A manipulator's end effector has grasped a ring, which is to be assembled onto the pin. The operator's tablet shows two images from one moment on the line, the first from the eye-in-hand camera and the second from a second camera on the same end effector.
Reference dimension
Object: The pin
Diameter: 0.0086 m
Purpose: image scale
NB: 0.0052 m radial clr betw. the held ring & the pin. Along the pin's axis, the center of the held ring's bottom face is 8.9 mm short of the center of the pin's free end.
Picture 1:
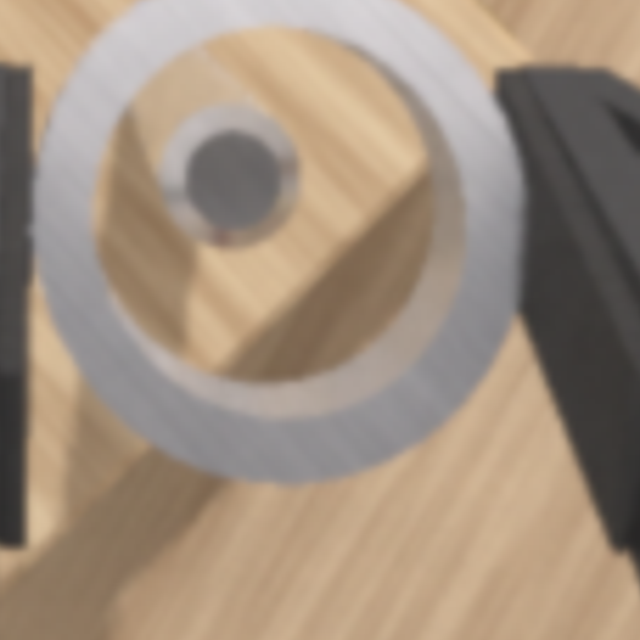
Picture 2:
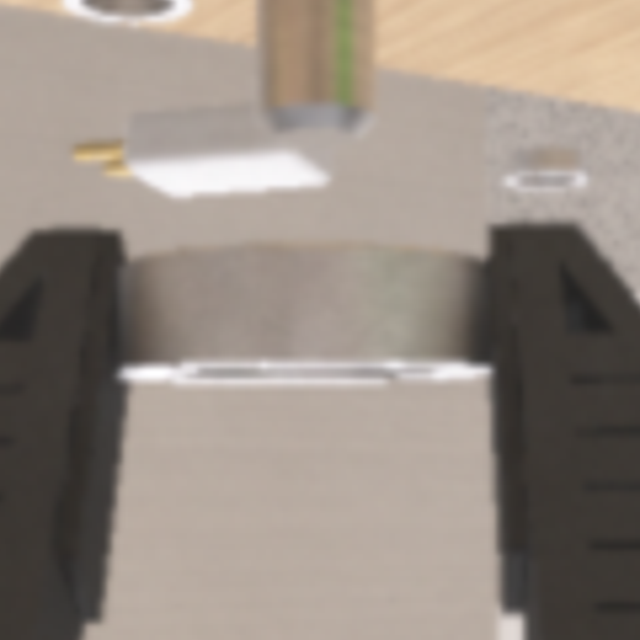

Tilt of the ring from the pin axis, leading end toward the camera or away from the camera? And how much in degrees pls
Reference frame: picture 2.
3° toward
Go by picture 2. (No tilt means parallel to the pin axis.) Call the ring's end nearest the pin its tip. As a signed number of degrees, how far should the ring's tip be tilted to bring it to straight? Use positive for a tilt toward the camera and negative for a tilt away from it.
-3°
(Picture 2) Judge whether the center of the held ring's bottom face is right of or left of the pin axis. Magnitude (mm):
1 mm left
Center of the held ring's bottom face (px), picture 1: [261, 200]
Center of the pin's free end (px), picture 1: [233, 180]
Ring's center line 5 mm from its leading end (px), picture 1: [273, 211]
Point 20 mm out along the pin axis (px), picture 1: [277, 250]
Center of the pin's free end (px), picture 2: [315, 138]
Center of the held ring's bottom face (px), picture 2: [306, 265]
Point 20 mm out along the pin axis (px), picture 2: [314, 429]
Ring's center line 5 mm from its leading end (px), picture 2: [306, 338]
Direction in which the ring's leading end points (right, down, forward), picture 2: [-0.01, -0.97, 0.24]
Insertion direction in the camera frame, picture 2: [-0.02, -0.96, 0.30]
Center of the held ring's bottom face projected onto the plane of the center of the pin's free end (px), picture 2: [307, 140]
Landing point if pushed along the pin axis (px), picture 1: [243, 173]
